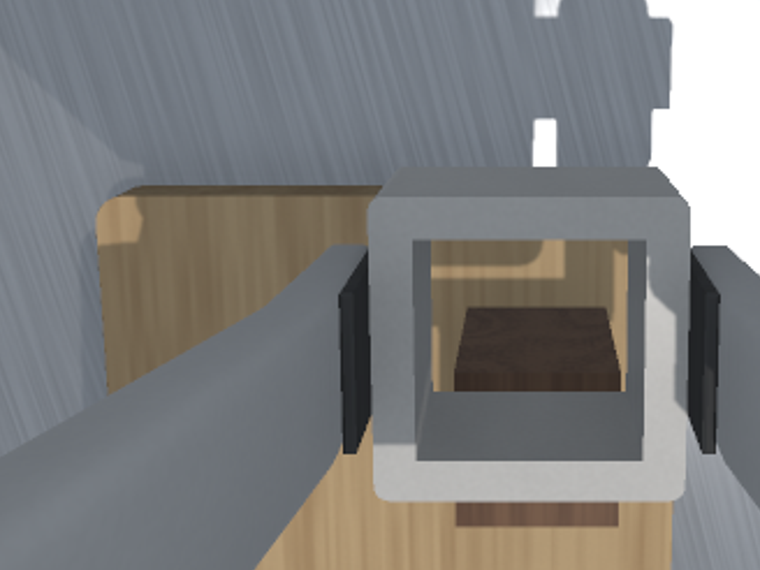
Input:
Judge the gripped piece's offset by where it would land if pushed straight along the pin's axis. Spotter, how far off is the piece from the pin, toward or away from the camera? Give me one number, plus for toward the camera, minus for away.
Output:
+22 mm

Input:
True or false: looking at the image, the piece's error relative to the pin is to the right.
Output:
False

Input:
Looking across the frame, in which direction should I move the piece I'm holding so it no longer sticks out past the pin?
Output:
To the right.
